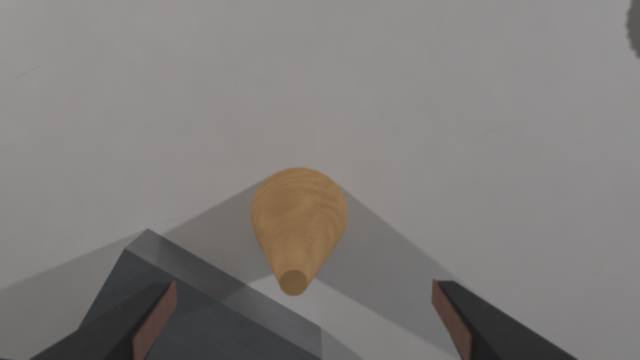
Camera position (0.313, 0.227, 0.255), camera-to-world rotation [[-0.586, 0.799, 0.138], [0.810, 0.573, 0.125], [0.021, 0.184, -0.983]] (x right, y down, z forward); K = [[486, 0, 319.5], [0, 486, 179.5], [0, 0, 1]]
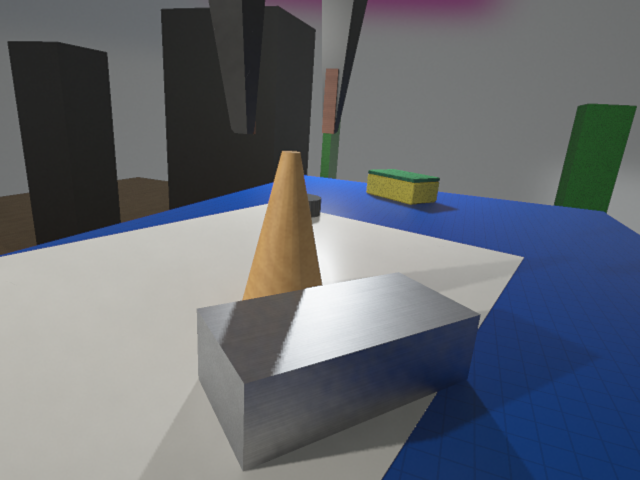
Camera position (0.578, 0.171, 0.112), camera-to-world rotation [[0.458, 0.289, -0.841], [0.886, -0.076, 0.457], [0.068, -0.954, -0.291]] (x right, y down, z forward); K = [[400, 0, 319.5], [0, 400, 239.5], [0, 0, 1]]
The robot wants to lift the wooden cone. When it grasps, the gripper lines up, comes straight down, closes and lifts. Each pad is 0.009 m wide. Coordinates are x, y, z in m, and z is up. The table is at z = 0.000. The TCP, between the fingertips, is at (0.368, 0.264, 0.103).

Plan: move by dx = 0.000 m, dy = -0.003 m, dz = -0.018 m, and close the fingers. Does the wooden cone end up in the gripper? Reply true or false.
true

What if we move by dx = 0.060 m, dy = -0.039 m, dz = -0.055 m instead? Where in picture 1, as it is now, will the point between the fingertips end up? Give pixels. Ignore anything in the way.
(158, 297)
